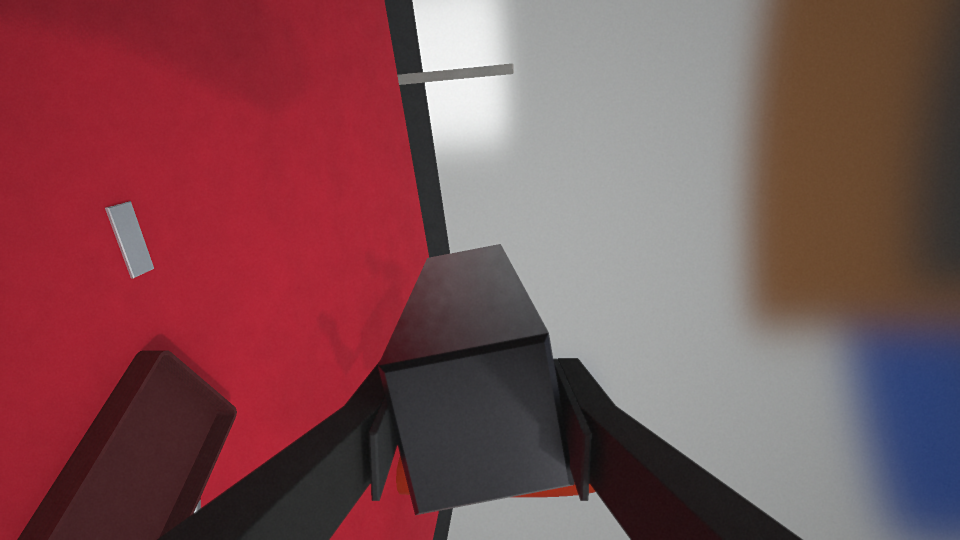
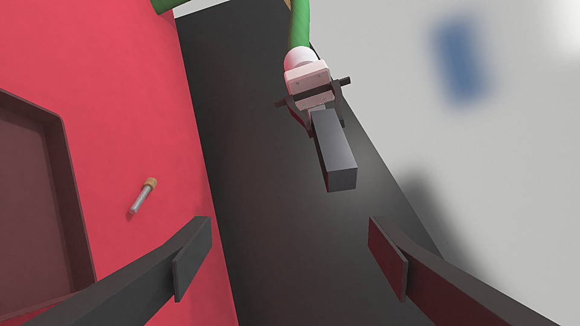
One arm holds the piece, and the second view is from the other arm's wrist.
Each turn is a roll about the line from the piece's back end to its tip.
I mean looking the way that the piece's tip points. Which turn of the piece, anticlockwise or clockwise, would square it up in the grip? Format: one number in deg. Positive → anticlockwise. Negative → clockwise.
-11
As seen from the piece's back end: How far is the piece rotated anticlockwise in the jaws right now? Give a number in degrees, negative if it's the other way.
11
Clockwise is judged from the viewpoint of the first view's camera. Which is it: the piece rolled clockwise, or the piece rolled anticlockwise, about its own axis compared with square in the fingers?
anticlockwise
